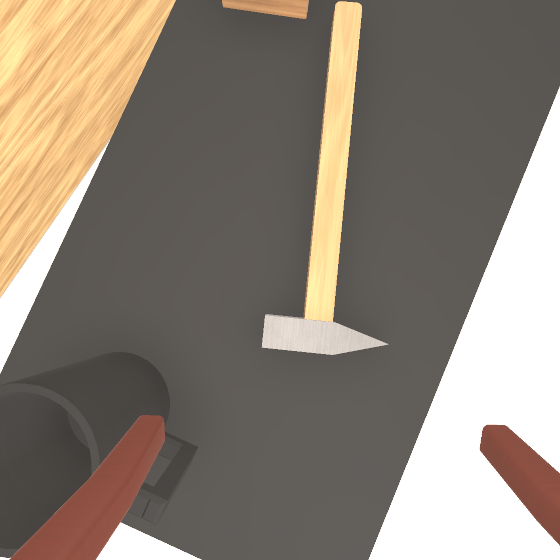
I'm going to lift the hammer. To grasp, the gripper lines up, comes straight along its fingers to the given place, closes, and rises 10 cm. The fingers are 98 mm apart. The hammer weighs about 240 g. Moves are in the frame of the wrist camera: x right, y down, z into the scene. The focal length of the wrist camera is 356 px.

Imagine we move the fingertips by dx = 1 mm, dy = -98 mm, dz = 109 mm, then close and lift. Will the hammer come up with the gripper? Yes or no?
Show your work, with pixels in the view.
Open fingertips: [223, 196] and [382, 200]
Their height above the table: 32 mm
Way in: clear.
Between the pads: nothing. They close 16 mm short of it.
Answer: No
